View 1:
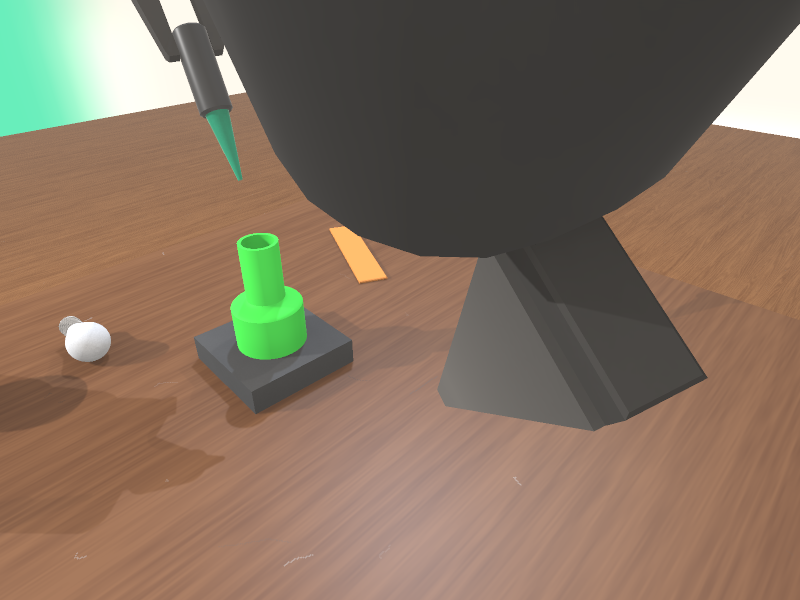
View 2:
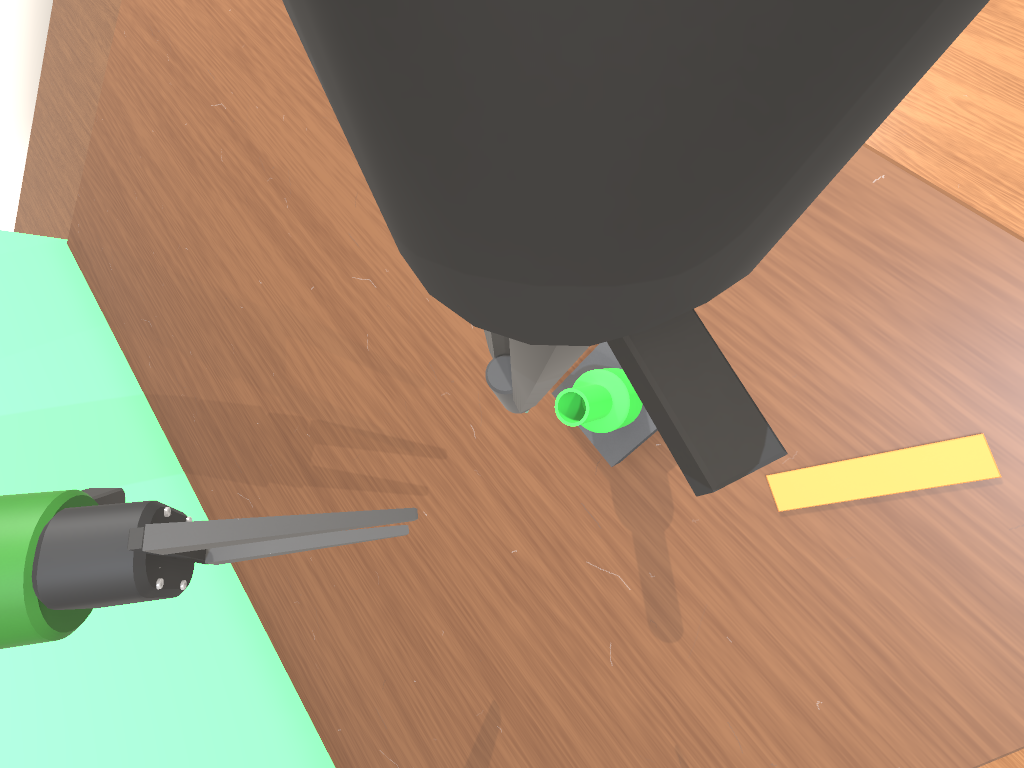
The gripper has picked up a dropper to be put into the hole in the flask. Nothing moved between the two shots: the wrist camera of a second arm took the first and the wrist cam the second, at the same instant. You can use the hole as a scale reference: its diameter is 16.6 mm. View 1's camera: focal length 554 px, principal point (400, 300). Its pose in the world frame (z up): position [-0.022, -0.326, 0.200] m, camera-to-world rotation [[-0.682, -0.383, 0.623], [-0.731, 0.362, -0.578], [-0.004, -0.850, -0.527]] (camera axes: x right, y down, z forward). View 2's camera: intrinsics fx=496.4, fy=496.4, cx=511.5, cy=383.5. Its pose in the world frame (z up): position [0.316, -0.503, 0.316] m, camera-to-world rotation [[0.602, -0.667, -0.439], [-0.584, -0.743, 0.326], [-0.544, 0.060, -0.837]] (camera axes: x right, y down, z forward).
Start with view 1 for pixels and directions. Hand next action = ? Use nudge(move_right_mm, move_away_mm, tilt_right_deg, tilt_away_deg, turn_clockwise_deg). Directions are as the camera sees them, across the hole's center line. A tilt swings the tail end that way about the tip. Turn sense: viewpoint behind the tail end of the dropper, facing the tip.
nudge(3.4, 6.4, 10, -29, 0)

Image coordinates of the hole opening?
(257, 241)

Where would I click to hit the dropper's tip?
(240, 180)

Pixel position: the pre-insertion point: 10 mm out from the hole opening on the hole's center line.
(254, 223)

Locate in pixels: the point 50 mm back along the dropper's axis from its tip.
(202, 71)

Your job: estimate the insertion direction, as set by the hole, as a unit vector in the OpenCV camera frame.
[0.00, 0.85, 0.53]

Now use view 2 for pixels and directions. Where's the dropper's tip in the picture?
(526, 410)

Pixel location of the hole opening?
(571, 407)

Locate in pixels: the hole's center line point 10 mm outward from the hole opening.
(563, 409)

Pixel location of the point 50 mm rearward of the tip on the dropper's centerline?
(512, 385)

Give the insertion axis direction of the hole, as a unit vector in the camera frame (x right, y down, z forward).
[0.54, -0.06, 0.84]

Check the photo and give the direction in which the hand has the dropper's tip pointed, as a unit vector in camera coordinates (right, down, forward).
[0.13, 0.24, 0.96]

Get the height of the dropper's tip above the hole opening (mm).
34 mm

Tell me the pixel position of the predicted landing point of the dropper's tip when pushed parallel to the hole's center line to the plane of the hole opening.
(559, 404)

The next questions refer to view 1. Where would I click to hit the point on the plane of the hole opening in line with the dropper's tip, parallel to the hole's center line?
(251, 247)

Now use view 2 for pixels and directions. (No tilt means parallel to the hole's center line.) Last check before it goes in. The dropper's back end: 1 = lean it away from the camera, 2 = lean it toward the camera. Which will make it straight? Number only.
1
